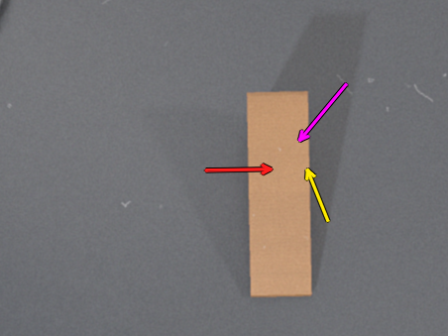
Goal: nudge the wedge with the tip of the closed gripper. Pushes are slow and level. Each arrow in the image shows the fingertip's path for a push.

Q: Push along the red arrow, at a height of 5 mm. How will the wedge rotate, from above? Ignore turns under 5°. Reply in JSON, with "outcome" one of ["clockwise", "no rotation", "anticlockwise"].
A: {"outcome": "clockwise"}
